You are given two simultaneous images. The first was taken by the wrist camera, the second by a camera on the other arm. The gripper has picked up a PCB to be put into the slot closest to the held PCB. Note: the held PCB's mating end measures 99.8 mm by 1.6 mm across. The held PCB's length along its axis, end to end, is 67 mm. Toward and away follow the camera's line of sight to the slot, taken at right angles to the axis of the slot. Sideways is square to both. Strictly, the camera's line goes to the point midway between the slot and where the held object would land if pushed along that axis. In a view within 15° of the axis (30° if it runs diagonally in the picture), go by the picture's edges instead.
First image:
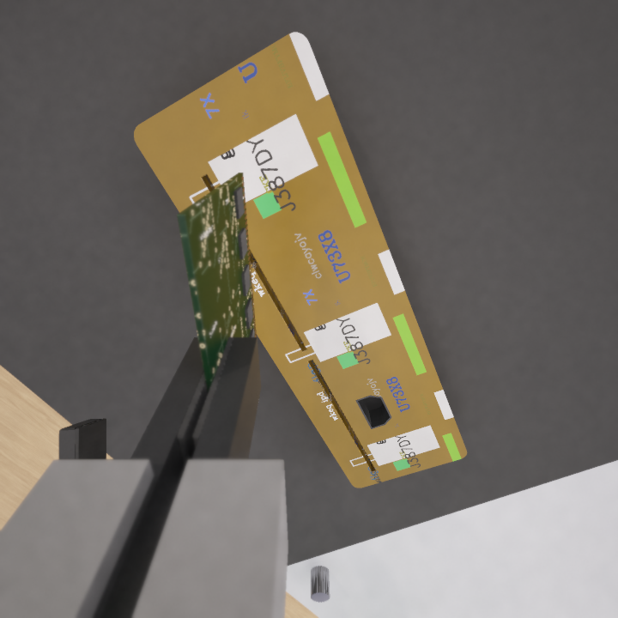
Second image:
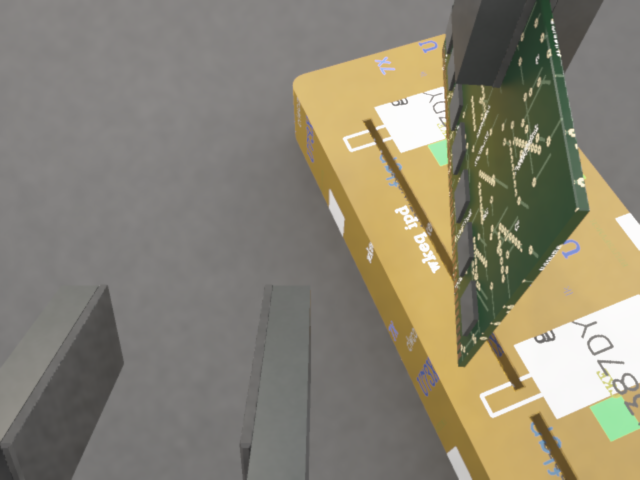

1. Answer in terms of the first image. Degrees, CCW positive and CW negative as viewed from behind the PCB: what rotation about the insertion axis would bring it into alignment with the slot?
25°

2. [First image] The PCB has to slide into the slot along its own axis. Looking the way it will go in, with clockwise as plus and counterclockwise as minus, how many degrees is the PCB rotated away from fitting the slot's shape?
+25°
